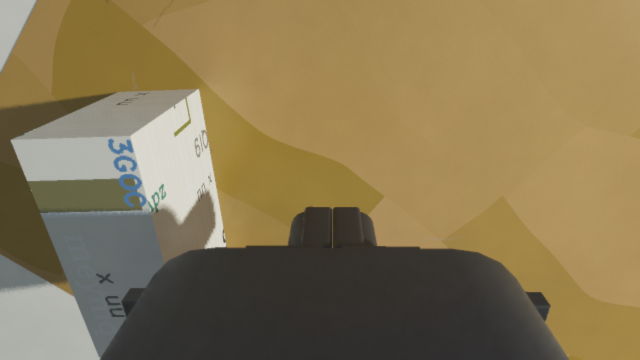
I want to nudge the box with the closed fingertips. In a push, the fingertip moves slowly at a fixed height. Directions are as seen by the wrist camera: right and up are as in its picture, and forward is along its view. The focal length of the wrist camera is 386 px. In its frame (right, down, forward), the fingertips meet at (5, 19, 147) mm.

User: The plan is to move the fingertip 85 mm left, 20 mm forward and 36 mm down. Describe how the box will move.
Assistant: It slides, and turns clockwise by about 45° (seen from above).
